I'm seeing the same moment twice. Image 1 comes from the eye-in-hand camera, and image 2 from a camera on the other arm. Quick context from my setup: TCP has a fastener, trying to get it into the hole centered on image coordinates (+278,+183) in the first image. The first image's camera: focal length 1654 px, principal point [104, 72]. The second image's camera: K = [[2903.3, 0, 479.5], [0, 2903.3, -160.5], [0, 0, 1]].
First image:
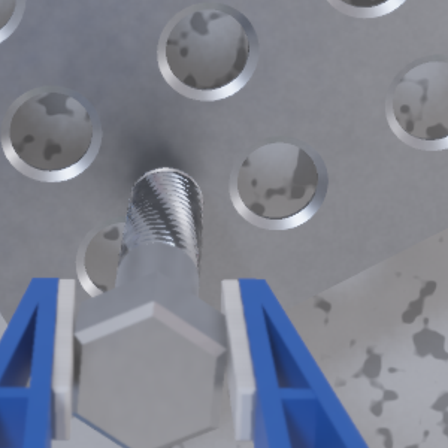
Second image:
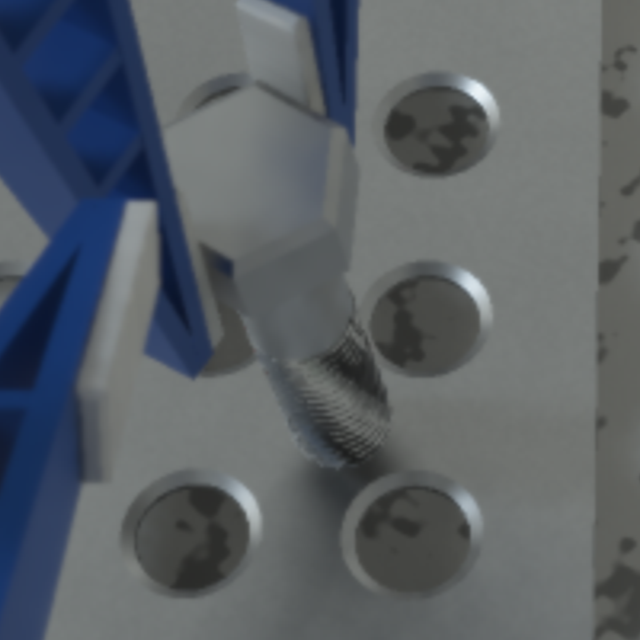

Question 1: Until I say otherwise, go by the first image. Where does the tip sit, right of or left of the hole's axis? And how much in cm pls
1.5 cm left
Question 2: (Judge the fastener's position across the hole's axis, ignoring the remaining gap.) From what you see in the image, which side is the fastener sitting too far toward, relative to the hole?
The left
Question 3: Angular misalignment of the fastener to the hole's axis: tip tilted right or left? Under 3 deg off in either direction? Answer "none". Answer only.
right
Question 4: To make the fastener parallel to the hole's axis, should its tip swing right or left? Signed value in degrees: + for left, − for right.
7
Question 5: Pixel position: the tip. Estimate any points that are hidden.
[166, 201]
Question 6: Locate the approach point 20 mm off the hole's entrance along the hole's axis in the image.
[303, 239]
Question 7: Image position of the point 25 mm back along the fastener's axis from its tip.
[158, 278]
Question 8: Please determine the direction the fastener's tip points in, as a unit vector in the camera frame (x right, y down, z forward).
[0.08, -0.29, 0.95]
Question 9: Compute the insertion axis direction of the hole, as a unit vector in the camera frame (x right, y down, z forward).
[-0.05, -0.28, 0.96]
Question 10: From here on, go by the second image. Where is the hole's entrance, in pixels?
[424, 318]
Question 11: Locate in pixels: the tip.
[342, 421]
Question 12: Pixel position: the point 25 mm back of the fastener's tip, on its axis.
[298, 311]
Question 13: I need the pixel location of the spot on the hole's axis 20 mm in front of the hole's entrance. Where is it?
[409, 207]
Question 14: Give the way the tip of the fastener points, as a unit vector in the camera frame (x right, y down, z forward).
[0.11, 0.55, 0.83]
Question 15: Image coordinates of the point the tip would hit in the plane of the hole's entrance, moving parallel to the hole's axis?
[346, 444]
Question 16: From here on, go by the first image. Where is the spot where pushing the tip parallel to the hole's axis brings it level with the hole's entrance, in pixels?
[163, 189]
